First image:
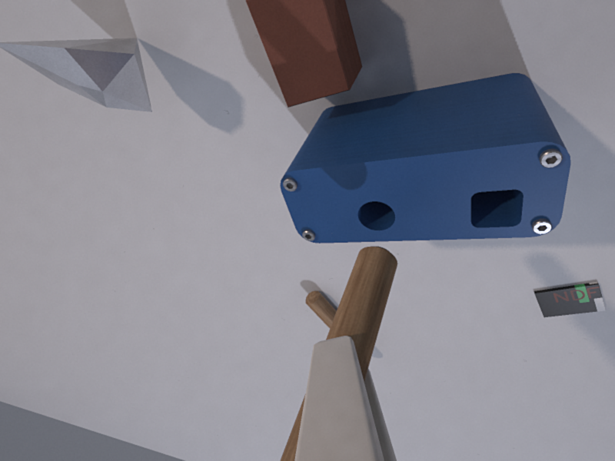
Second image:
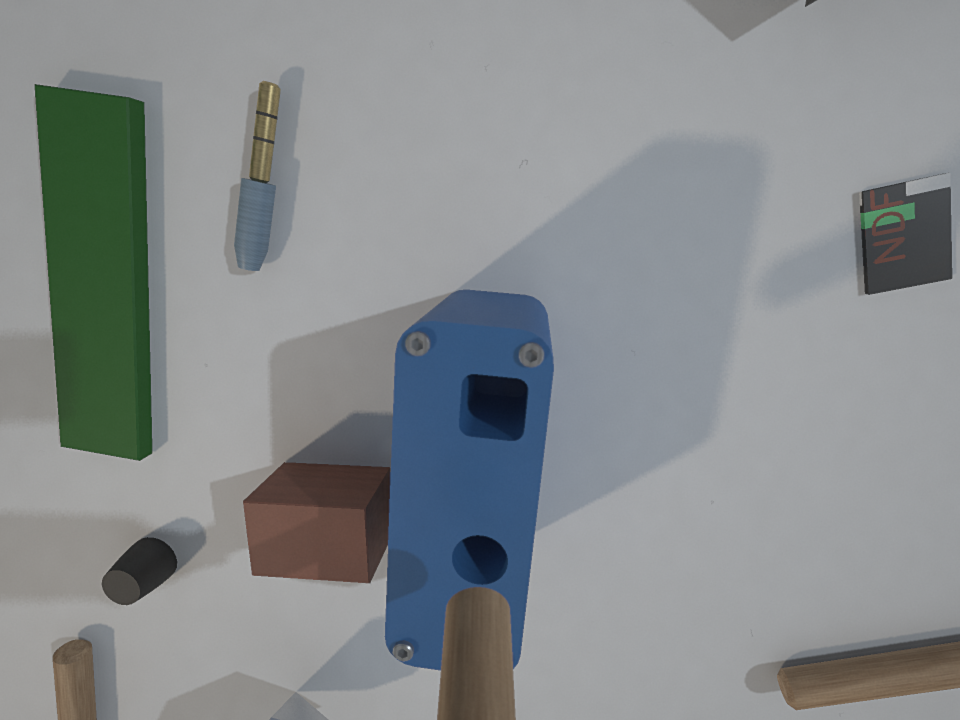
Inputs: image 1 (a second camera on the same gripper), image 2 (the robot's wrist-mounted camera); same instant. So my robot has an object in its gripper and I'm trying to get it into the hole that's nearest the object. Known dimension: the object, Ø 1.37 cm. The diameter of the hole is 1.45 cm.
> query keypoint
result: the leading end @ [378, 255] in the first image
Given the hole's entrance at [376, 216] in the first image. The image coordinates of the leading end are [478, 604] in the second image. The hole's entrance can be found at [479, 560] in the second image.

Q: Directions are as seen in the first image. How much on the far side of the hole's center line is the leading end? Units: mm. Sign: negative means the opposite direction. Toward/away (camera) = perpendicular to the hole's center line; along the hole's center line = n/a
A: 0.3

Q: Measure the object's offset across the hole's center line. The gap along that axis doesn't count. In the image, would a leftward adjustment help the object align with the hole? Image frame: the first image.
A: Yes

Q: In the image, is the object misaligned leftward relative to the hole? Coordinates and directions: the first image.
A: No

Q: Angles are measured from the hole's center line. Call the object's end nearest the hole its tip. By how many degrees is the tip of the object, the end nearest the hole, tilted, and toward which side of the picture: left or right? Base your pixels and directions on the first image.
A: 6° to the right

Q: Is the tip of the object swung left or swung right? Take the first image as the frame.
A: It's swung right.

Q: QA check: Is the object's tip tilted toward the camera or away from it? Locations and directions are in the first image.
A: The tip is tilted 8° toward the camera.
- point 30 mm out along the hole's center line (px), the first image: [363, 272]
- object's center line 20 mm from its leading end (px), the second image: [476, 691]
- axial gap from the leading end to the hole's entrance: 20.7 mm
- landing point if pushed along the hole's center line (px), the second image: [486, 548]
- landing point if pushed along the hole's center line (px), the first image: [386, 218]

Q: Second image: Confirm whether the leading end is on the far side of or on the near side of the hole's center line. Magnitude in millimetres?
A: near side, 3.6 mm

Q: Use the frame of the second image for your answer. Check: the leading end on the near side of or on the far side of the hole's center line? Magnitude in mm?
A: near side, 3.6 mm

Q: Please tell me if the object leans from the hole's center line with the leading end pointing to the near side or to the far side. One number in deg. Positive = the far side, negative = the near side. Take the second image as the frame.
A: -8

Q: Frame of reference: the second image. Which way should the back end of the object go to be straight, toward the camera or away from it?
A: Toward the camera, by 8°.
